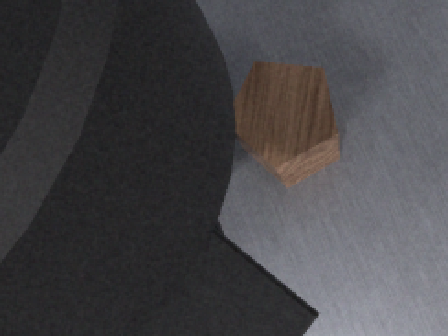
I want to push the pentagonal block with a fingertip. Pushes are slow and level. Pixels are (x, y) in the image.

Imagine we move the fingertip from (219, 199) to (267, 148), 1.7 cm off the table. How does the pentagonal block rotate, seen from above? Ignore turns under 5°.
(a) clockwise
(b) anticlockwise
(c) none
c
